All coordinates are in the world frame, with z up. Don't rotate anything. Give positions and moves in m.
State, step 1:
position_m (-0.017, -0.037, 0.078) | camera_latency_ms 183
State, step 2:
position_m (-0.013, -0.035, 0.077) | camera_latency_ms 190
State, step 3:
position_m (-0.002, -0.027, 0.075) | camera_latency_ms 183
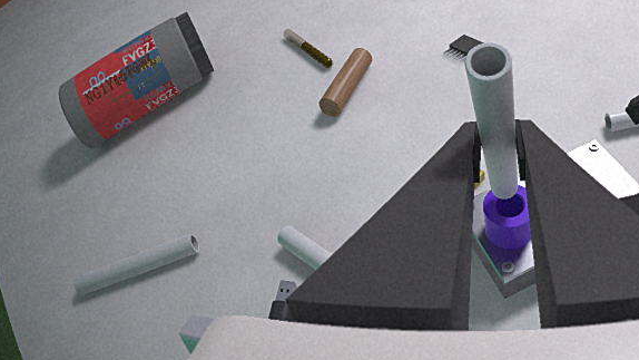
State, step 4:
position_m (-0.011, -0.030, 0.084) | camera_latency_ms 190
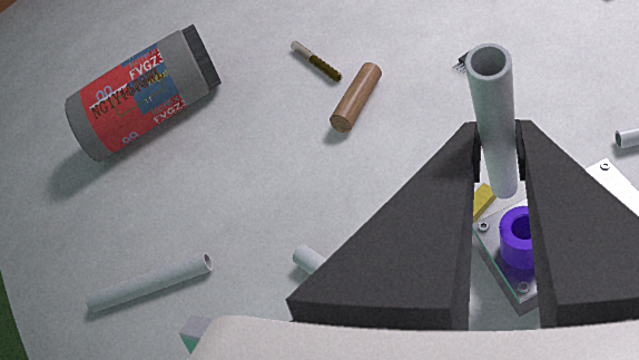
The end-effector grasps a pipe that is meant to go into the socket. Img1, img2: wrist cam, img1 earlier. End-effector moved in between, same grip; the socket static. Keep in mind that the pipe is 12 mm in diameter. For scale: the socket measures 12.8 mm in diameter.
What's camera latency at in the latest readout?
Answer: 190 ms
